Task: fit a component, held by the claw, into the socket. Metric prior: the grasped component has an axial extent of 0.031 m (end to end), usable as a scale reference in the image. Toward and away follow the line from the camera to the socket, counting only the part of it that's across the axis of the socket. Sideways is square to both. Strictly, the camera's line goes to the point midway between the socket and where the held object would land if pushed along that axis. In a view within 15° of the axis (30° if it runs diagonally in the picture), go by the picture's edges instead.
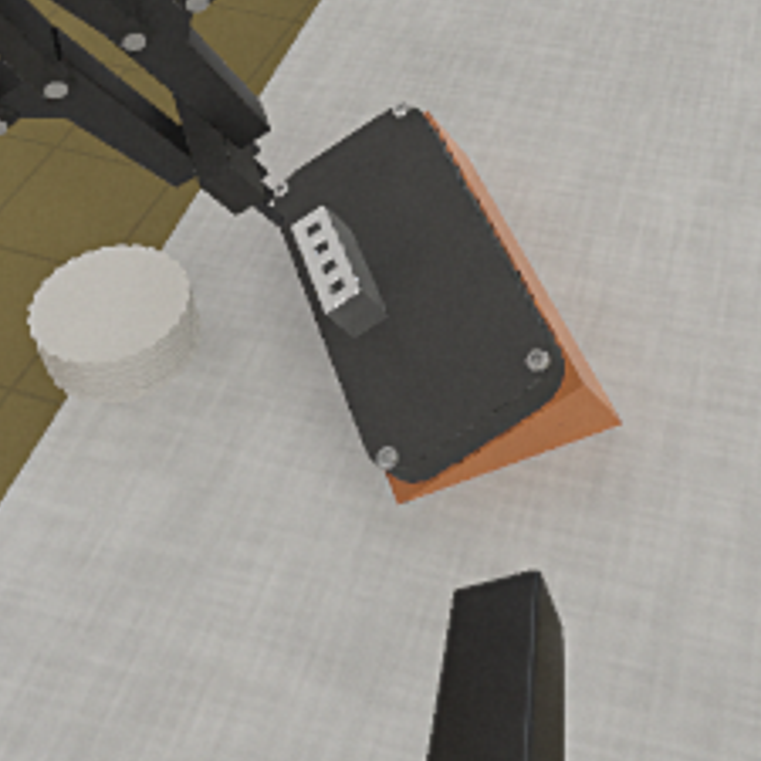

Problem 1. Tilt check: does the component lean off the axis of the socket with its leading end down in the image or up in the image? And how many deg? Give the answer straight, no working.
up, 1.7°
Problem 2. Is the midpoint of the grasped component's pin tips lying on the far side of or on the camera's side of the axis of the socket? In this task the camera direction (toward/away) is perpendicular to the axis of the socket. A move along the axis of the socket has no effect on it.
camera's side
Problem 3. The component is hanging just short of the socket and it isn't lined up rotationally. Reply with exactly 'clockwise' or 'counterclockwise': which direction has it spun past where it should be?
clockwise
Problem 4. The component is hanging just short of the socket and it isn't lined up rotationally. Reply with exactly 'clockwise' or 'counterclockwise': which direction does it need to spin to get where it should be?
counterclockwise
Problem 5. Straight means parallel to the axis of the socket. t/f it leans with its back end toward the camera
true
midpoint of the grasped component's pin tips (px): (267, 185)
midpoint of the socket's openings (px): (324, 256)
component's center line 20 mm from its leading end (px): (225, 148)
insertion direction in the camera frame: [0.39, 0.52, 0.76]
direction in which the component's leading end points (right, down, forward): [0.33, 0.43, 0.84]
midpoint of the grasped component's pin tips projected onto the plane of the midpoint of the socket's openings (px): (338, 253)
